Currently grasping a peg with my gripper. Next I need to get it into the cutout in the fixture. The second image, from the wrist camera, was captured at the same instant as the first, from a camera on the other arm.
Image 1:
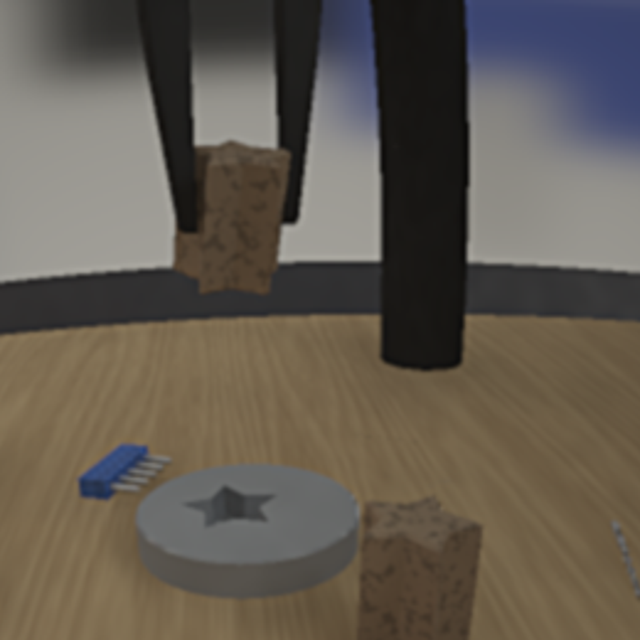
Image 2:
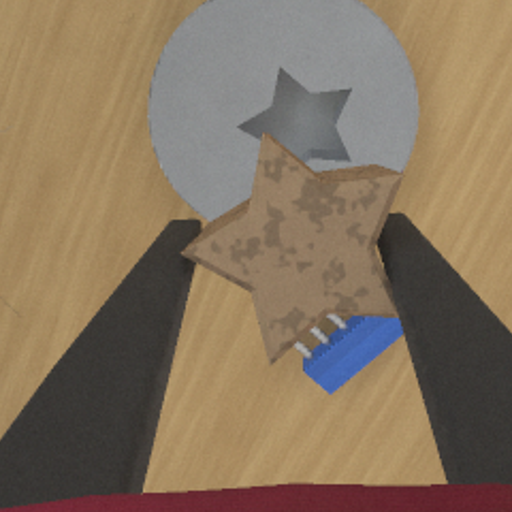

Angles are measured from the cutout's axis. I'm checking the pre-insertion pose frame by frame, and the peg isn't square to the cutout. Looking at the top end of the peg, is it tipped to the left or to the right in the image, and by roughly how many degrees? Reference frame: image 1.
To the right, about 6°
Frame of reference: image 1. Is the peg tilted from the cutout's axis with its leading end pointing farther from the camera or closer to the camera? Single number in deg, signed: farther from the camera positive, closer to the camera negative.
13
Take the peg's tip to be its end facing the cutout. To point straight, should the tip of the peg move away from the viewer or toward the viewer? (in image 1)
toward
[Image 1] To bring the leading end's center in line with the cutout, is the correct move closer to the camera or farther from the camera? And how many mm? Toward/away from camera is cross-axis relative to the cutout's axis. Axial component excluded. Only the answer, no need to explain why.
0 mm
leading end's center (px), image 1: [227, 278]
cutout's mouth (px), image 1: [231, 506]
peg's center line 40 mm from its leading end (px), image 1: [237, 164]
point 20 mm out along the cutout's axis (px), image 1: [228, 456]
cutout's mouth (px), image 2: [300, 126]
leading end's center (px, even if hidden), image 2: [300, 220]
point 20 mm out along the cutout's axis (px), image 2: [302, 142]
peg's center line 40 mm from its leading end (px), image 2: [304, 248]
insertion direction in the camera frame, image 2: [0.01, -0.21, 0.98]
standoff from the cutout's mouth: 85 mm
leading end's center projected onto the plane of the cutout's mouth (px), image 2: [293, 124]
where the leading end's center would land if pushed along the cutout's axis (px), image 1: [236, 505]
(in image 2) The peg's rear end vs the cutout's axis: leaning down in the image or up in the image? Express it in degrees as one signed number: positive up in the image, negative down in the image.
14
